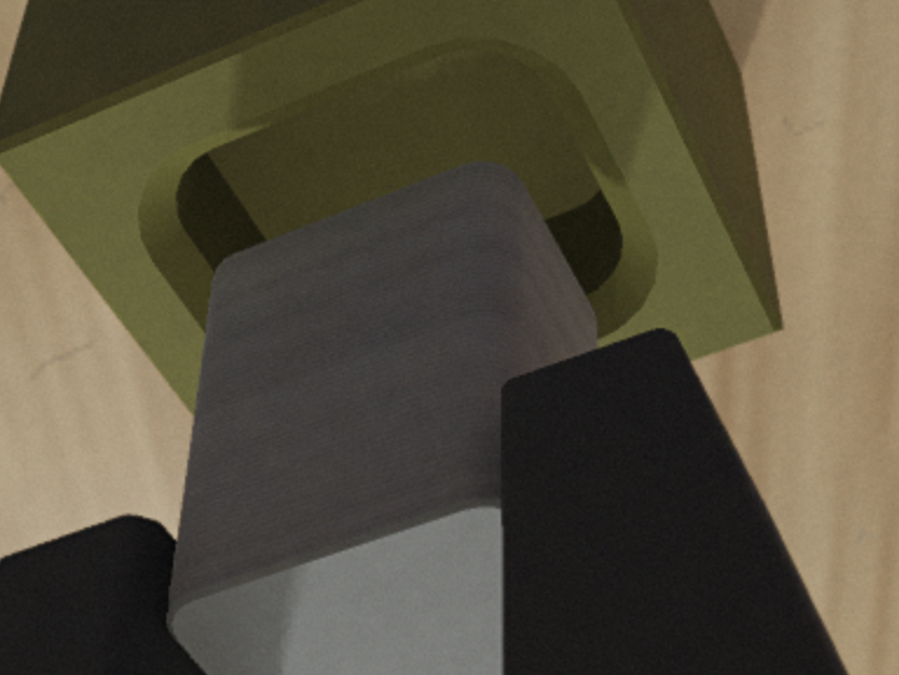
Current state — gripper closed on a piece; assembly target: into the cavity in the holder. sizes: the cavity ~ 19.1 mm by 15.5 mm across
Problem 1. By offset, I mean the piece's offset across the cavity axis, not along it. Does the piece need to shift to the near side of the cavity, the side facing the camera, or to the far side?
near
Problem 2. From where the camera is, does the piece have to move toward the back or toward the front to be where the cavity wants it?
front
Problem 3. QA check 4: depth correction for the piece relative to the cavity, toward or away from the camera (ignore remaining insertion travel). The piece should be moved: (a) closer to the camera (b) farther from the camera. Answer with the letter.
a
